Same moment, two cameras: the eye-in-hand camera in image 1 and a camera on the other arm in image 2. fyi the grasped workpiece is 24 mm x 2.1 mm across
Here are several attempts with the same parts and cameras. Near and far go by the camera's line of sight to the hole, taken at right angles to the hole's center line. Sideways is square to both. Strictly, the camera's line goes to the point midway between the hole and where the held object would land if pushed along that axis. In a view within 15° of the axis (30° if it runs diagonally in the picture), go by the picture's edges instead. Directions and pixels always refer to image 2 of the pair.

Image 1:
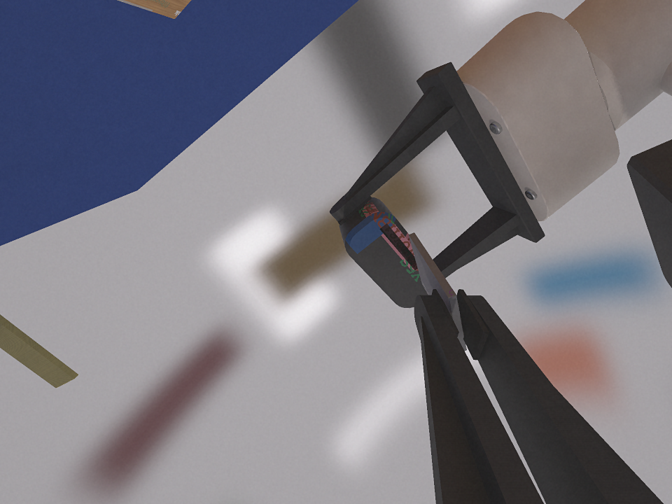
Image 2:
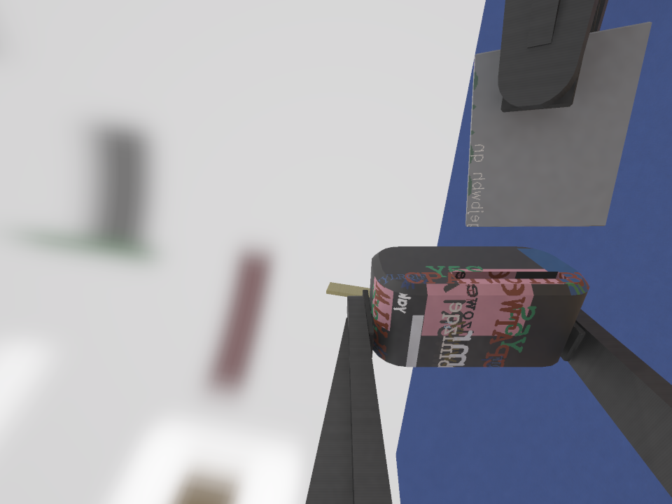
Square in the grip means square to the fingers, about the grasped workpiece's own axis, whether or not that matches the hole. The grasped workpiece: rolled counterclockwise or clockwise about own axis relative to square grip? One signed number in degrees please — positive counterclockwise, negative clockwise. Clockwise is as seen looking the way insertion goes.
+22
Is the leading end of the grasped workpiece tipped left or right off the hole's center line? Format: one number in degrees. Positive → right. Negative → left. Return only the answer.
+7
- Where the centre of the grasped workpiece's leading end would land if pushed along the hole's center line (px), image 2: [513, 280]

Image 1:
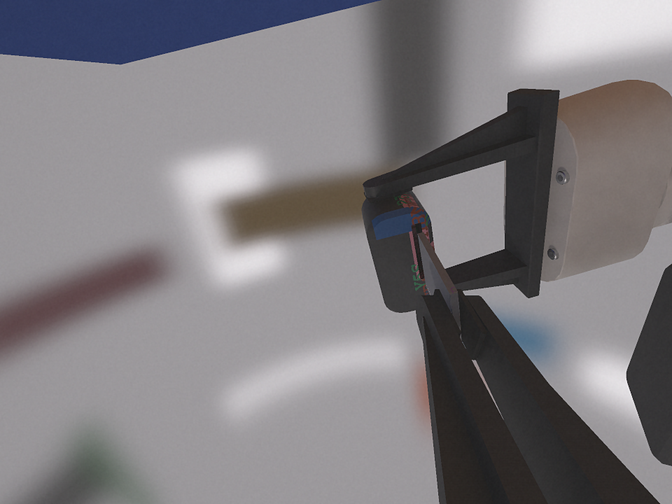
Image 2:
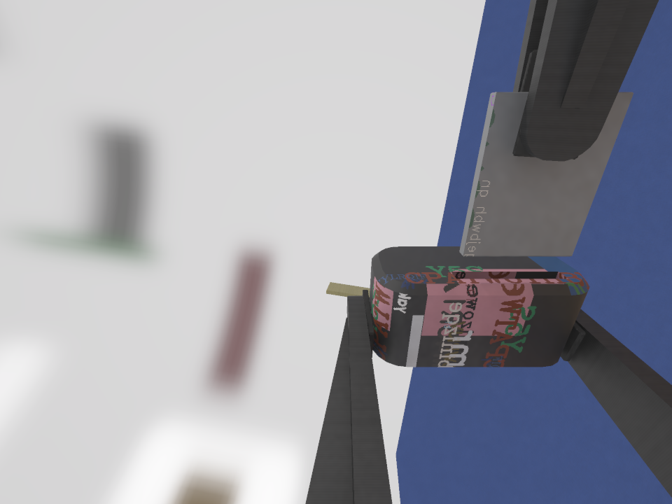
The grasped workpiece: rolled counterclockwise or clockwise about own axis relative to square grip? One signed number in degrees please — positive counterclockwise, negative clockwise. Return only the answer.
+17
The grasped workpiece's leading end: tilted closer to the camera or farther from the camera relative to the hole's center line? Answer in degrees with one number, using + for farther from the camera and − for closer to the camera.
0
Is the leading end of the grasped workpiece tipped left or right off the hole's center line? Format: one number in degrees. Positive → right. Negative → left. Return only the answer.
0
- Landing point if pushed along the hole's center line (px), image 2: [508, 275]
